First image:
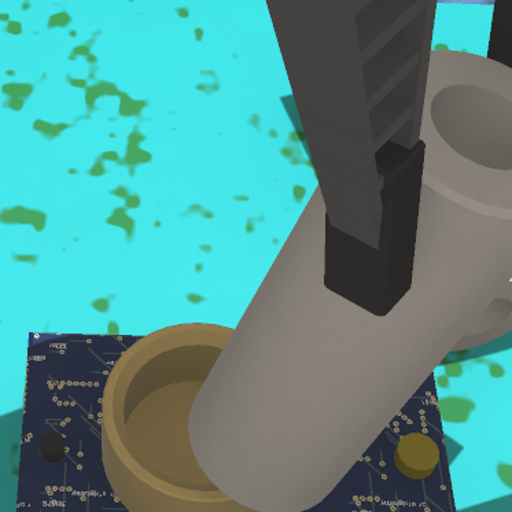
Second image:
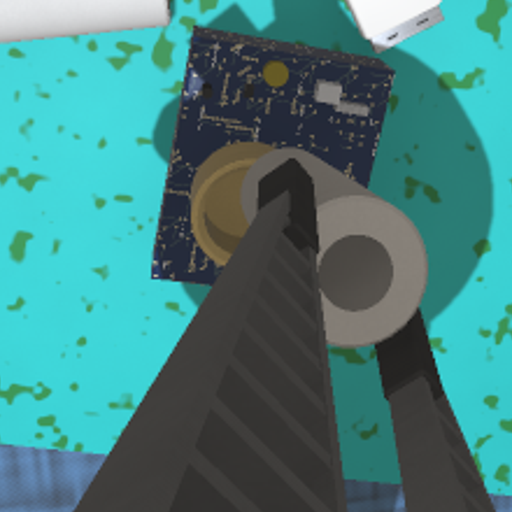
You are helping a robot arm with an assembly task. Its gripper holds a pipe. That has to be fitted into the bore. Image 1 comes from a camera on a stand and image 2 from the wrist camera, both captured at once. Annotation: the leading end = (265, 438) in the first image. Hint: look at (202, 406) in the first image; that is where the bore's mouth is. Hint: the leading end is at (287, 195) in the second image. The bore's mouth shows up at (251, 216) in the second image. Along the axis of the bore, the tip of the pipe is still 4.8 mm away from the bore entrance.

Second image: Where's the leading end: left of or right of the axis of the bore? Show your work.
Leading end at (287, 195), bore at (251, 216)
Gap along the axis ≈ 4.8 mm
Pushed straight in, it lands at (285, 188)
Its miss has a component of 40.4 px right
Scale that way ≈ 3.45 px/mm
Offset = 40.4 / 3.45 = 11.7 mm
Answer: right
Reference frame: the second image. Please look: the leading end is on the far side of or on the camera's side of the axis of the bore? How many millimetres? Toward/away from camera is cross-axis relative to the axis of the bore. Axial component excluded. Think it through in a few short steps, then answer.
The second image: leading end at (287, 195), bore at (251, 216)
The first image: leading end at (265, 438), bore at (202, 406)
Let g be the gap along the axis, d the offset away from the second image's camera, and s the offset to the right in the second image
s ≈ 11.7 mm
In the second image it looks -3.6 mm out along the axis: 0.42 g + 0.91 d - 0.06 s = -3.6
In the first image it looks -3.4 mm out along the axis: 0.48 g - 0.5 d - 0.72 s = -3.4
Solving: g = 4.8 mm, d = -5.4 mm
Answer: camera's side, 5.4 mm
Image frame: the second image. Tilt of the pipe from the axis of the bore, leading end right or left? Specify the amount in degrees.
left, 4°
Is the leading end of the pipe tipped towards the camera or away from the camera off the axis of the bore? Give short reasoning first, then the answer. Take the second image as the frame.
Leading end at (287, 195)
50 mm back along its center line: (322, 234)
If it were straight, that would be at (319, 284)
The difference has a component of 43.7 px towards the camera
At about 4.16 px/mm, that's 43.7 / 4.16 = 10.5 mm
Its rear end leans asin(10.5 / 50) = 12° that way, so its leading end points away from the camera
Answer: away
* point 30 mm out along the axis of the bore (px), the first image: (215, 315)
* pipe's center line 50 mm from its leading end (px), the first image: (384, 268)
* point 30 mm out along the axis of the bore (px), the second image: (262, 266)
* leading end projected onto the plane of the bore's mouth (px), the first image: (262, 451)
